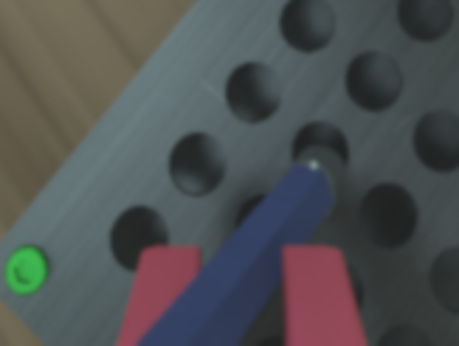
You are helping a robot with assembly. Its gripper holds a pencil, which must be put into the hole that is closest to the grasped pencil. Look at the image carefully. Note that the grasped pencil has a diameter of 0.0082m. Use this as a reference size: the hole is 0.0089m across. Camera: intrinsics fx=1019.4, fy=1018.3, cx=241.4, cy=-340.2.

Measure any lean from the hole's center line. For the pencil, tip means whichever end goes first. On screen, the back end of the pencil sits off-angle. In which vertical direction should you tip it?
Up
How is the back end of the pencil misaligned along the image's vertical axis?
Tilted down
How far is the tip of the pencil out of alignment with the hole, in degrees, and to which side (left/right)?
17 degrees, right
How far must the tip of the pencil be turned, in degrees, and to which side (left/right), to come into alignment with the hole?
17 degrees, left
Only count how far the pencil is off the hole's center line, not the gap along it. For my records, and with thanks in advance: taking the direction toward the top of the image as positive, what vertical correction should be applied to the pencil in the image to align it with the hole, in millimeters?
+3 mm
